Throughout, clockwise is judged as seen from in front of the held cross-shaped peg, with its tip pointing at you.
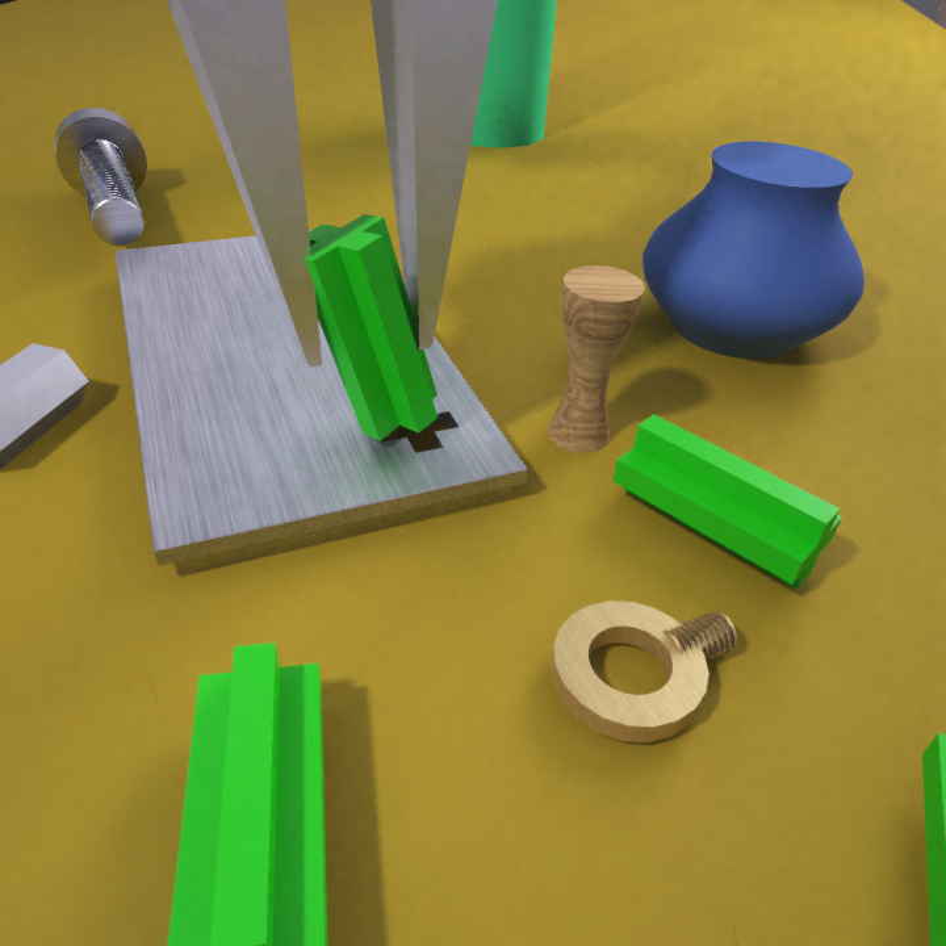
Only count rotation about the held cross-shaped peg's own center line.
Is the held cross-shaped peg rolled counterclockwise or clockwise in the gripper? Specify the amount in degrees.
clockwise, 25°
